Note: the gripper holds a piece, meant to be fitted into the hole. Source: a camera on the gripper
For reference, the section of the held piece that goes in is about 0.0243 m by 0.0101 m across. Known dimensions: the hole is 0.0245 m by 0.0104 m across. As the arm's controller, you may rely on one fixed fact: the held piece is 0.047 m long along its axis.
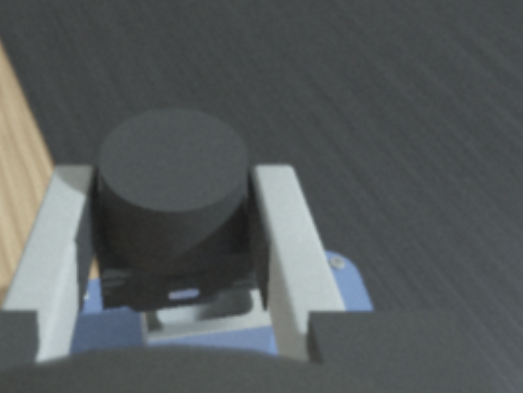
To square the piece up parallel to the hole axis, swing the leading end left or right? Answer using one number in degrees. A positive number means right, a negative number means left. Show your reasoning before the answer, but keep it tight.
Leading end at (173, 291)
30 mm back along its center line: (173, 212)
If it were straight, that would be at (173, 212)
The difference has a component of 0.0 px right
At about 4.59 px/mm, that's 0.0 / 4.59 = 0.0 mm
Its top leans asin(0.0 / 30) = 0° that way
So: 0

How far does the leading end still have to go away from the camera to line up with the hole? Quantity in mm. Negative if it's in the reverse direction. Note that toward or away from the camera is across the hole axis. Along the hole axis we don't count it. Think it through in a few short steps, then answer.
Leading end at (173, 291), hole at (204, 302)
Gap along the axis ≈ 6.7 mm
Pushed straight in, it lands at (173, 307)
Its miss has a component of 5.6 px toward the camera
Scale that way ≈ 3.35 px/mm
Offset = 5.6 / 3.35 = 1.7 mm
So: 1.7

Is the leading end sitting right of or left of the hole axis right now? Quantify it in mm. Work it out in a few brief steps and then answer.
Leading end at (173, 291), hole at (204, 302)
Gap along the axis ≈ 6.7 mm
Pushed straight in, it lands at (173, 307)
Its miss has a component of 31.4 px left
Scale that way ≈ 3.97 px/mm
Offset = 31.4 / 3.97 = 7.9 mm
So: Left, 7.9 mm

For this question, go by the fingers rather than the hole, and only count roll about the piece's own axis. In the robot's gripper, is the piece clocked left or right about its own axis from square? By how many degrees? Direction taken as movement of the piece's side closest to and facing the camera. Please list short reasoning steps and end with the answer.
Across its leading end, its midline runs from (126, 298) to (219, 285)
Square in the fingers, that would run from (126, 291) to (220, 291)
So it's rolled about 9° right
So: Right, 9°

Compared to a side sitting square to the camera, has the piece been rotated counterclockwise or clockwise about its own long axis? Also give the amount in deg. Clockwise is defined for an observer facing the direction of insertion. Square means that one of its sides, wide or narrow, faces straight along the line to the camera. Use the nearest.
Counterclockwise, 9°
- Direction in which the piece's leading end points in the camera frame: [0.00, 0.70, 0.72]
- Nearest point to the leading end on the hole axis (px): (205, 287)
